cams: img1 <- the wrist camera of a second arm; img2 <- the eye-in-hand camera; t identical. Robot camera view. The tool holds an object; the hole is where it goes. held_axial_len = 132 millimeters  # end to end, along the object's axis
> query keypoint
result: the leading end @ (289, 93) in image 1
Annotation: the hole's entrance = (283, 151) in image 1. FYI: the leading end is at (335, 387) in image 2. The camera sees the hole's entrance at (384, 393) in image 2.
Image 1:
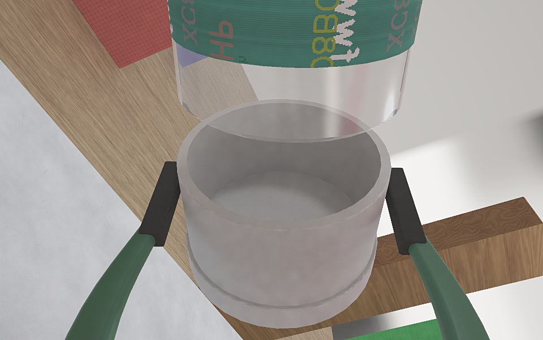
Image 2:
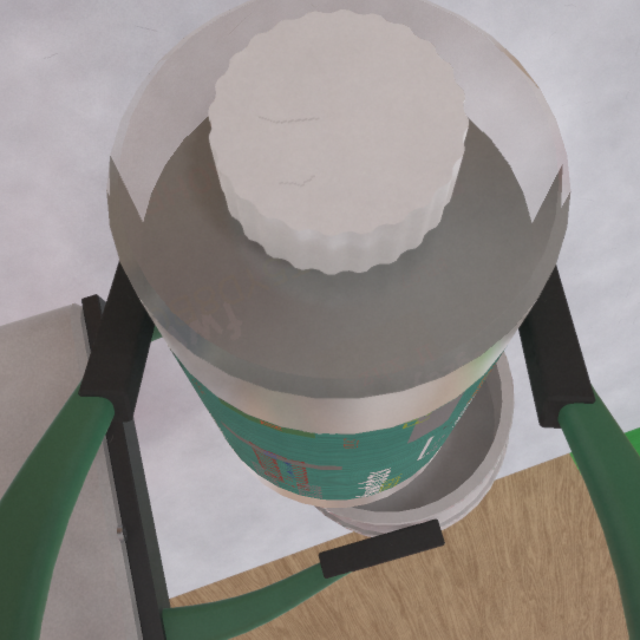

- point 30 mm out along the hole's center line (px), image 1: (285, 73)
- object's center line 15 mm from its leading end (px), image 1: (291, 40)
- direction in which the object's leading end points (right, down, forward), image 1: [-0.01, 0.84, 0.54]
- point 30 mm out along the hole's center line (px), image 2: (377, 369)
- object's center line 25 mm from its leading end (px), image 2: (335, 361)
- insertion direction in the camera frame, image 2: [0.14, 0.33, 0.94]
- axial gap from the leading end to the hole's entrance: 30 mm
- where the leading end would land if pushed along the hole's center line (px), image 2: (346, 409)
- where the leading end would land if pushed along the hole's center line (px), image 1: (286, 173)

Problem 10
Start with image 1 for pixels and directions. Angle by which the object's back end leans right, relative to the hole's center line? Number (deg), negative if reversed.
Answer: 0

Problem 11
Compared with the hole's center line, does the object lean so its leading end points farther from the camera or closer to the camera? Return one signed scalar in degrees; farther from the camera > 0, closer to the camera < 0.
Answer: -7

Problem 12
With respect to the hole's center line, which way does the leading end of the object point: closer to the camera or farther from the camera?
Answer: closer

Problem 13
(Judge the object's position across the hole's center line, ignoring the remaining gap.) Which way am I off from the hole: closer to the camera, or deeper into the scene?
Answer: Closer to the camera.

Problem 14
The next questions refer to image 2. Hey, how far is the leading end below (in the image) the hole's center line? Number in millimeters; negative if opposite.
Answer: 4

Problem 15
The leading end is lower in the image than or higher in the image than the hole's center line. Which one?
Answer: lower
